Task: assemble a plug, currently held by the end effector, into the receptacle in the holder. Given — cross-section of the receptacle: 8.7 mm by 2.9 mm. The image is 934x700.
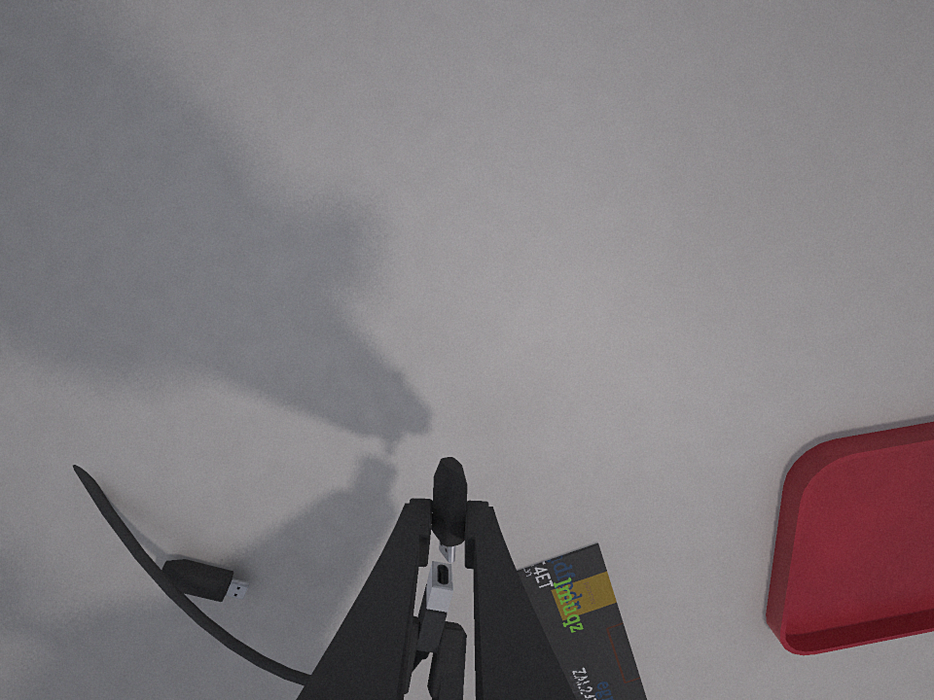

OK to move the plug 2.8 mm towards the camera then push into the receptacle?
No. Tilt the plug's rear end 10° right and 3° away from the camera, pivoting on its leading end. Twist it 25° clockwise, as seen from its rear end. Then make that move, and guide it straight in.

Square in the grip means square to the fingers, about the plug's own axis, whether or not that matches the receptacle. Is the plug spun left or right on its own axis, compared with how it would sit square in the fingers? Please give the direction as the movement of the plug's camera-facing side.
Right

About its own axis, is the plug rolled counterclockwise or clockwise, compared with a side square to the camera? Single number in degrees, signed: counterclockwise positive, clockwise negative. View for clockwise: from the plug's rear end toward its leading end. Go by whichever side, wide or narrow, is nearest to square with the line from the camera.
28

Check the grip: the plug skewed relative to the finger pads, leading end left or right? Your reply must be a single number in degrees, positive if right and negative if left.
0

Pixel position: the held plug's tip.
(446, 555)

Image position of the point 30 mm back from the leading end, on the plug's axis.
(451, 467)

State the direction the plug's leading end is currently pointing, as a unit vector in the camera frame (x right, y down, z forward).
[-0.05, 0.96, 0.26]

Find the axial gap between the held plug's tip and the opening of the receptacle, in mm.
4.9 mm

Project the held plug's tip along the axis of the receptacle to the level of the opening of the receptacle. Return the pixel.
(443, 568)
